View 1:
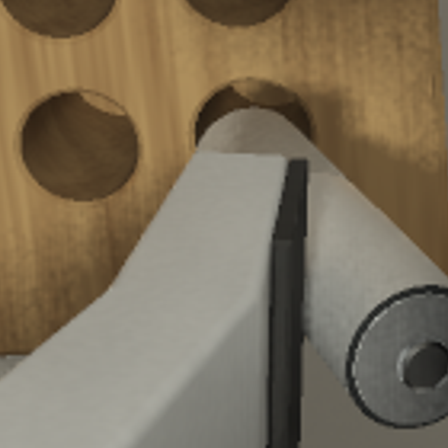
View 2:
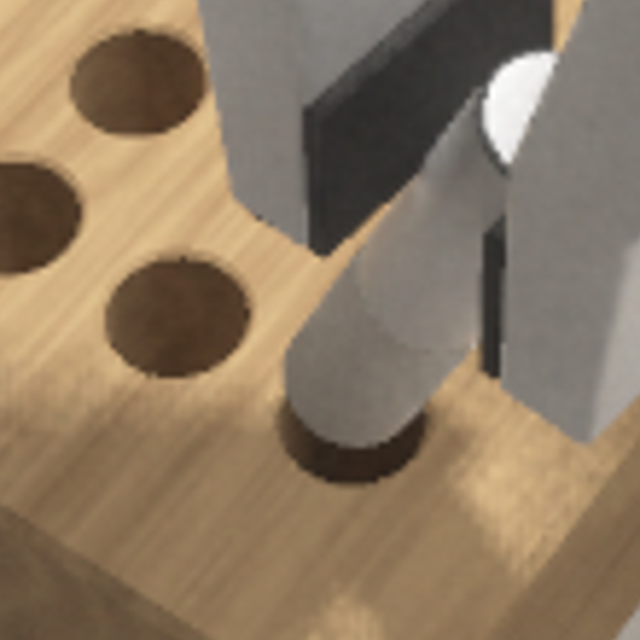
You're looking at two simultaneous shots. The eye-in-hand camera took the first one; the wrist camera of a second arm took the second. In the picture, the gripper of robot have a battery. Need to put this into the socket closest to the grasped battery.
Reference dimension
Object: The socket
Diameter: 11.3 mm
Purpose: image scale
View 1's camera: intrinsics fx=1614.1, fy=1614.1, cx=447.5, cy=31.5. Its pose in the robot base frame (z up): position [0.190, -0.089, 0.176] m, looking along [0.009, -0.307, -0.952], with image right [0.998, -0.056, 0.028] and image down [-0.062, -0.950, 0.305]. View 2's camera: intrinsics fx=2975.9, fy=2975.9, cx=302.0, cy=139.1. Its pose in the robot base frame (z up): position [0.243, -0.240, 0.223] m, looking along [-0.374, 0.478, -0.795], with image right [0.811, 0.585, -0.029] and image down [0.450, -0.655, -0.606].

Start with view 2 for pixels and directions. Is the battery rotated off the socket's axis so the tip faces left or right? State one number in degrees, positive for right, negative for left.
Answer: -18
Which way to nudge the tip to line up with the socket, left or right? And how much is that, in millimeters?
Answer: right, 0.1 mm
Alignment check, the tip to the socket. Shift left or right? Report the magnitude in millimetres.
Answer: right, 0.1 mm
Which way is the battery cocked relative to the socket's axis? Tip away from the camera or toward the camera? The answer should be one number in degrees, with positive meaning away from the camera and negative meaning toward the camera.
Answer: +11
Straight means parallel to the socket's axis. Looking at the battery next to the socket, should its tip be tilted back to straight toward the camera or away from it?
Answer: Its tip should be tilted back toward the camera.
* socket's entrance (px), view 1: x=253, y=138
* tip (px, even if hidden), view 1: x=248, y=161
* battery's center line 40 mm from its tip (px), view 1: x=400, y=336
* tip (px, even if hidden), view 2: x=349, y=381
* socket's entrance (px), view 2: x=351, y=417
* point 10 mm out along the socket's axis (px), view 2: x=349, y=343
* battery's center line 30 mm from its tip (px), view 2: x=483, y=215
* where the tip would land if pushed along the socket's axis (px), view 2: x=350, y=418
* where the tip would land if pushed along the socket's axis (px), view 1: x=253, y=140
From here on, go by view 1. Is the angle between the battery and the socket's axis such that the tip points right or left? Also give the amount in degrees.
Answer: left, 19 deg
